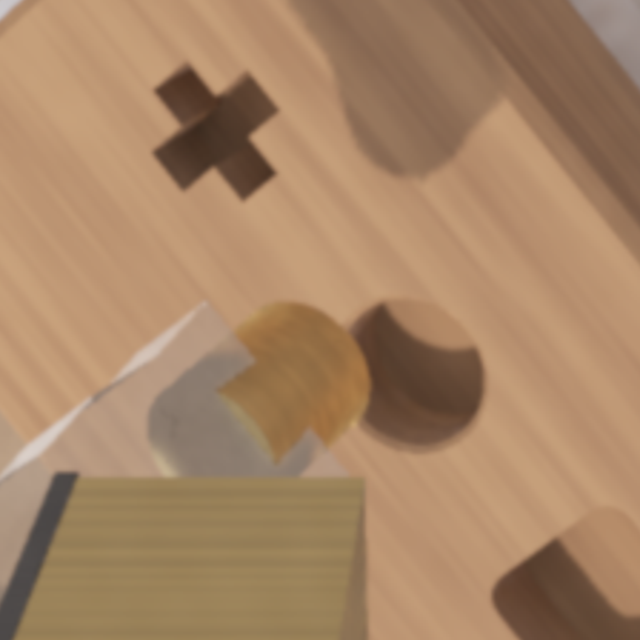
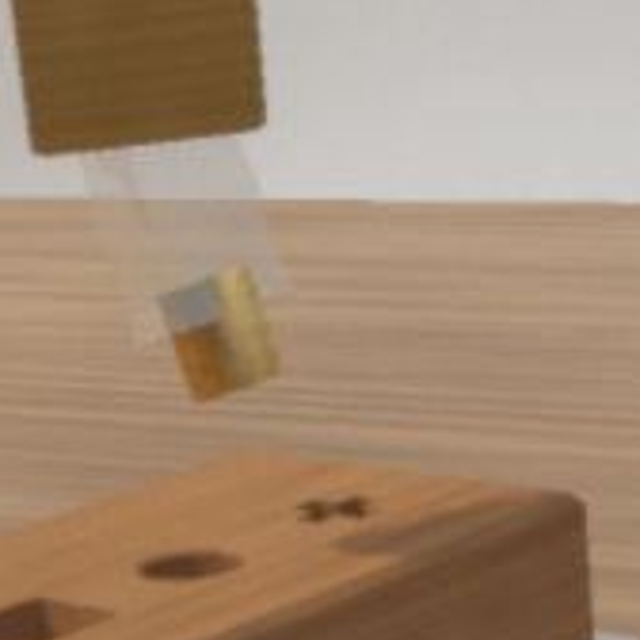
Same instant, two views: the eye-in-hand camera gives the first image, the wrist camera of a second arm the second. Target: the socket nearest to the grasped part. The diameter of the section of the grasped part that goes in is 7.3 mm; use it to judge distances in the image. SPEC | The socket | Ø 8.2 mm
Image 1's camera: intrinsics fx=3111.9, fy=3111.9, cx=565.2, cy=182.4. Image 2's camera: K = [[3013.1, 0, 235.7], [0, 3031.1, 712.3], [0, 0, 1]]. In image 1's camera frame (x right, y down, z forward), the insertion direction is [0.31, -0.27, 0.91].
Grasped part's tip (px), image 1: [308, 364]
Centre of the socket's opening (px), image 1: [409, 374]
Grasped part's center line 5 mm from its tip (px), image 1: [251, 416]
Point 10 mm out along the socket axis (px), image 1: [336, 439]
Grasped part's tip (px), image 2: [239, 388]
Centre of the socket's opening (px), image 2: [192, 563]
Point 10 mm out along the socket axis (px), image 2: [177, 434]
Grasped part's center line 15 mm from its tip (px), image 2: [173, 193]
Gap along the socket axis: 12.9 mm
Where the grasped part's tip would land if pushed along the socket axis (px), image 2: [256, 555]
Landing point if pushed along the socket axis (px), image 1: [405, 284]

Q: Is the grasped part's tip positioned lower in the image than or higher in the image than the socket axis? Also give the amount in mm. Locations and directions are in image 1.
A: Higher, 4.9 mm

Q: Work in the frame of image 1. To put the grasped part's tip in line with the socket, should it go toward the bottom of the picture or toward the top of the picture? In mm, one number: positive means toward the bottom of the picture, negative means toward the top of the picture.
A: 4.9

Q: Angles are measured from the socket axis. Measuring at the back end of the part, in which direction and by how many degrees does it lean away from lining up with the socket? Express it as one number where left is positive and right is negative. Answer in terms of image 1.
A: +11°

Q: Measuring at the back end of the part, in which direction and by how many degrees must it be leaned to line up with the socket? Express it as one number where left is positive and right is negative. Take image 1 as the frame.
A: -11°

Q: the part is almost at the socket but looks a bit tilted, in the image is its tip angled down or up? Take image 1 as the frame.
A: its tip is angled up.

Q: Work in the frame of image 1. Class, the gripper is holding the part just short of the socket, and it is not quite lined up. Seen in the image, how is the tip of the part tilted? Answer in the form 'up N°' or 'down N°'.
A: up 12°
